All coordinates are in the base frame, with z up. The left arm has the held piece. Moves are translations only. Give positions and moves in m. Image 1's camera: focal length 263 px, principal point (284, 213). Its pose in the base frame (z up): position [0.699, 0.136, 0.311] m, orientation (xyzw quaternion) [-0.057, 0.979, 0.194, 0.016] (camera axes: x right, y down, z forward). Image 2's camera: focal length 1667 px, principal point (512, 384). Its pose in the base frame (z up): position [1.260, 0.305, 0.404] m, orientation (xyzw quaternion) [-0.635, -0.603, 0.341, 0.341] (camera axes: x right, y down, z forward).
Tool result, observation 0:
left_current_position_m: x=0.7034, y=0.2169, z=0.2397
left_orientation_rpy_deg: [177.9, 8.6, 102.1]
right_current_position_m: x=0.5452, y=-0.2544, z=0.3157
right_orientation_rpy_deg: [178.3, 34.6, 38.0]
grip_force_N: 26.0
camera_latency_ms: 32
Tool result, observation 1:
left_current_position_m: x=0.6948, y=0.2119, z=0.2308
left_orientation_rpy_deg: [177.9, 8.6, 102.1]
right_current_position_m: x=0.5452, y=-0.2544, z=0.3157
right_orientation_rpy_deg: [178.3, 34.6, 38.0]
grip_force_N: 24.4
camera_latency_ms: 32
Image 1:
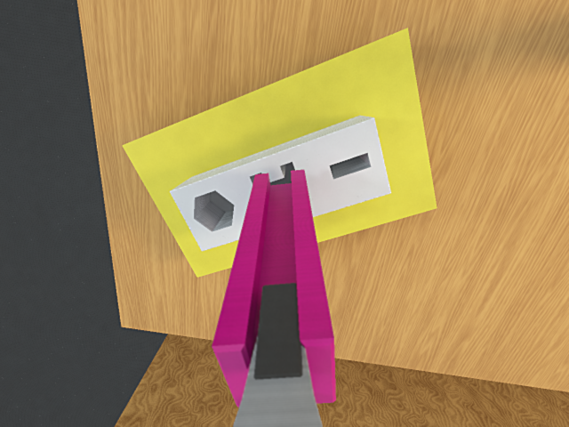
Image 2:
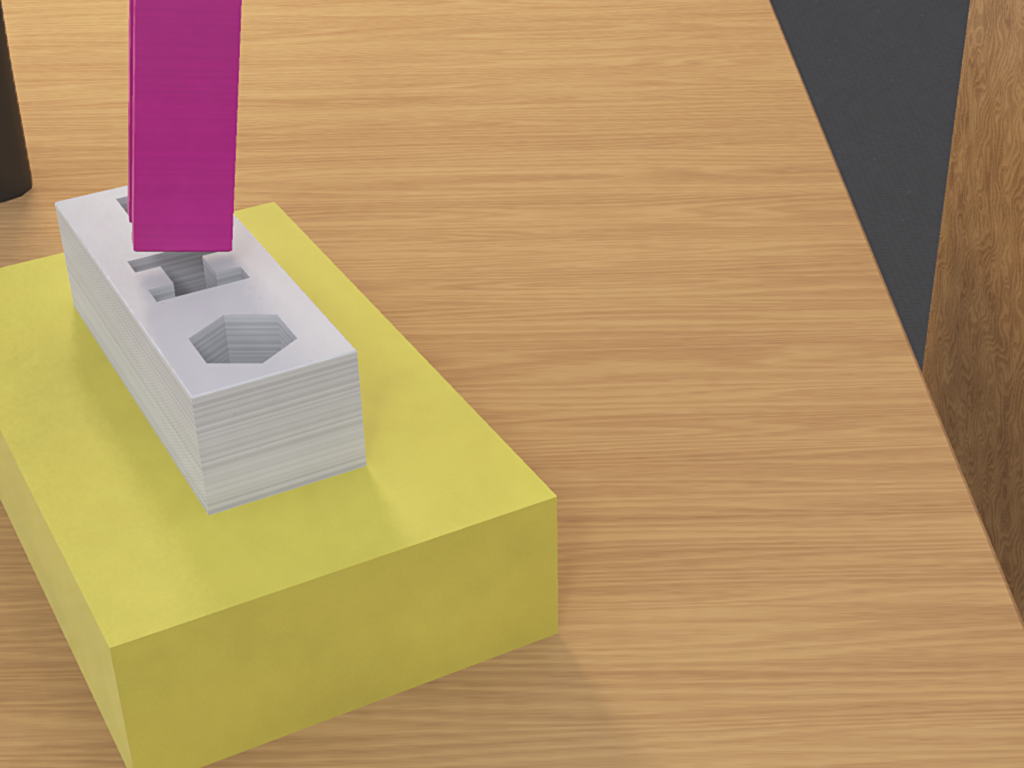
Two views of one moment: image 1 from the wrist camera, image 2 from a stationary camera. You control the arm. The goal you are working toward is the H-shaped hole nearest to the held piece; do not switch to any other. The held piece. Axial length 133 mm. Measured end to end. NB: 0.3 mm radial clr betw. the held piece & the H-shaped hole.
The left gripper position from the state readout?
x=0.6948, y=0.2119, z=0.2308
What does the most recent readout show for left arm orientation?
[177.9, 8.6, 102.1]
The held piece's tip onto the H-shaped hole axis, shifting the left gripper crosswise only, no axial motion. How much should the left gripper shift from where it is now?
x=0.0038, y=0.0021, z=0.0000
